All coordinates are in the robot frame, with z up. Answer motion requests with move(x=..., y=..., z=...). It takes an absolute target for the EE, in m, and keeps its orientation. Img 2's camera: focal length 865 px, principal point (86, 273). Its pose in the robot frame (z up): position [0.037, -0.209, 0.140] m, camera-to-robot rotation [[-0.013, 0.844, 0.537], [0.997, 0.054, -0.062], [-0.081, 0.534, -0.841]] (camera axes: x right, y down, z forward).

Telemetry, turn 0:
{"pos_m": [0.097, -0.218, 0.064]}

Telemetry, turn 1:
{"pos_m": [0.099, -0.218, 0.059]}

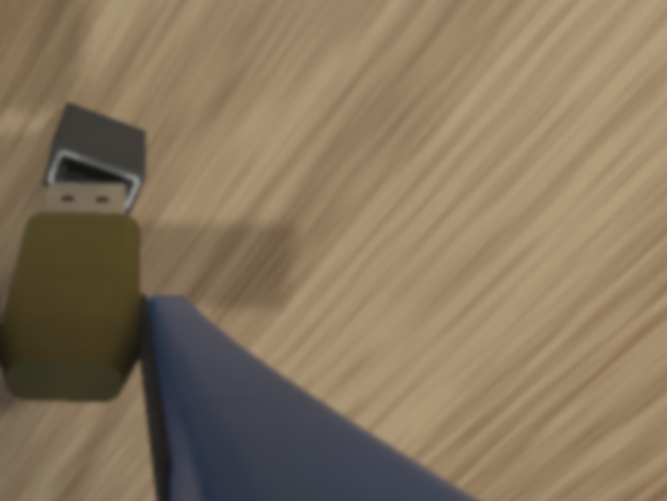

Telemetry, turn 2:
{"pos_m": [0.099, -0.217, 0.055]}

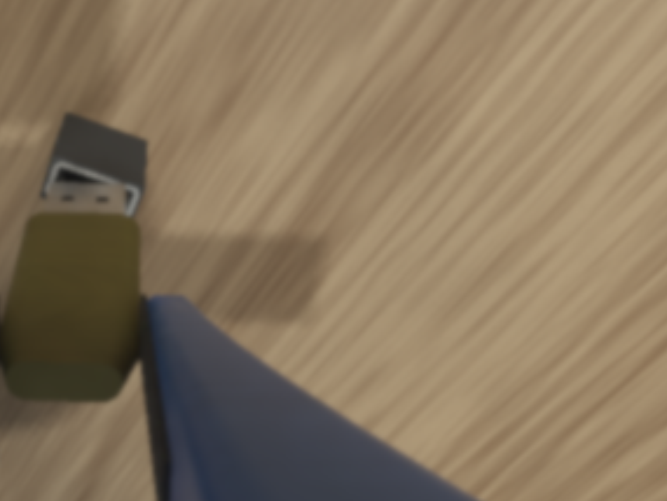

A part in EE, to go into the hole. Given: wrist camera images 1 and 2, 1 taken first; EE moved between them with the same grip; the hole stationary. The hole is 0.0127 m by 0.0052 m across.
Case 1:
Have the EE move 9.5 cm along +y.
move(x=0.099, y=-0.122, z=0.055)
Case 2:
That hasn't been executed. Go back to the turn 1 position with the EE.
move(x=0.099, y=-0.218, z=0.059)
